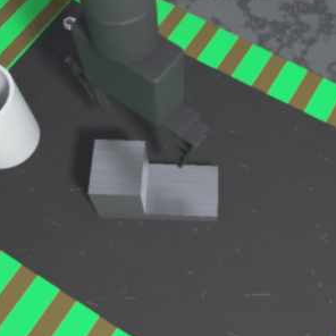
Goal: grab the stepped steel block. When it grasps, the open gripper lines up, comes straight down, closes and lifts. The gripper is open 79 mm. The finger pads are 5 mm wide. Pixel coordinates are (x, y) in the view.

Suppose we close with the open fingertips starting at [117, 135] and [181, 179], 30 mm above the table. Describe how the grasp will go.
It slips out as the fingers close.
